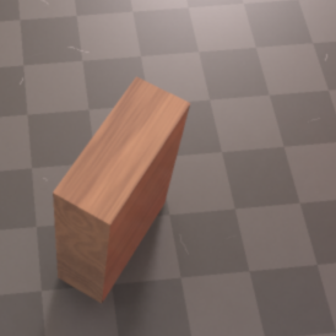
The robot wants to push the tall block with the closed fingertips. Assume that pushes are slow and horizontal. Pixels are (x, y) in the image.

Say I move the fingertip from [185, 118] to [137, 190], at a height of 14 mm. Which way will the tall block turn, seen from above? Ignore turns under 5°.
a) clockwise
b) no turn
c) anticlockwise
b
